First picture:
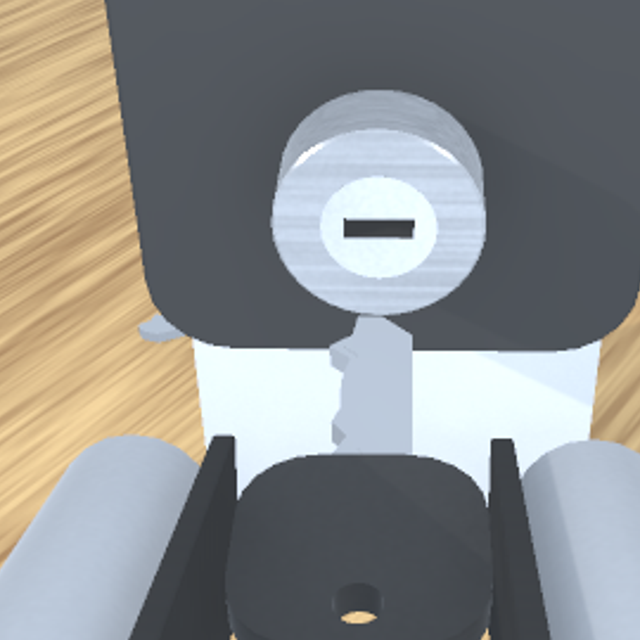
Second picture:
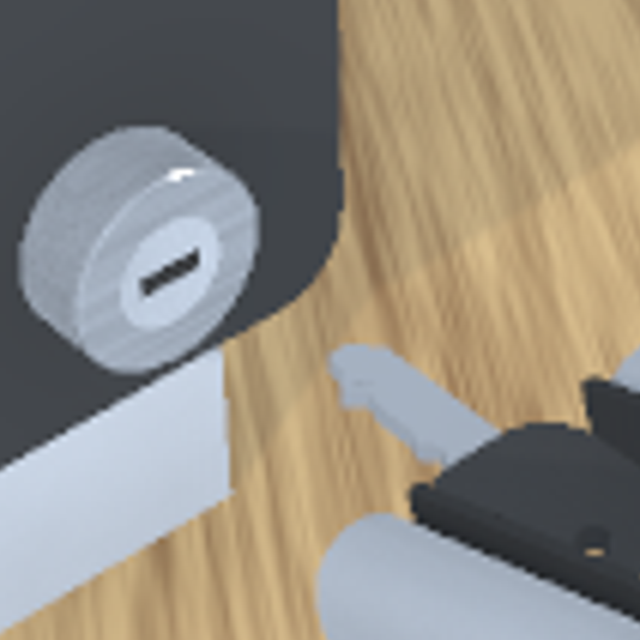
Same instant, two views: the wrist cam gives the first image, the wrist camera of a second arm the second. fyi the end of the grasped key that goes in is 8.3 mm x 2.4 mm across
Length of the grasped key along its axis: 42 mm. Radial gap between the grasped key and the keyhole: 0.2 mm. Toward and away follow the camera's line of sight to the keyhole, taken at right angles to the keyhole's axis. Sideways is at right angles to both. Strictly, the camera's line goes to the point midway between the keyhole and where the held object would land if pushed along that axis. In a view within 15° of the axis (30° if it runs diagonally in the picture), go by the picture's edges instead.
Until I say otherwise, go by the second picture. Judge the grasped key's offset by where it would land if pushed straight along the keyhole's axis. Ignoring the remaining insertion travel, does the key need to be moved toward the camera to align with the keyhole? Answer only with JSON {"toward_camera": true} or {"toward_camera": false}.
{"toward_camera": false}
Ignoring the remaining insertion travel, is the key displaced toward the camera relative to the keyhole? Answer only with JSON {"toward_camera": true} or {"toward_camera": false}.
{"toward_camera": true}
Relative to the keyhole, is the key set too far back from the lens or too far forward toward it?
Too far forward toward the lens, 4.8 mm.
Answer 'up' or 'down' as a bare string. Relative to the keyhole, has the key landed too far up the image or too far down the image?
up
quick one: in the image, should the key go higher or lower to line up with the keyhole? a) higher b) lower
b
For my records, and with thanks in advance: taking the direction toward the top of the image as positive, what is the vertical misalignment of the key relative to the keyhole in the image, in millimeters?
+3.5 mm
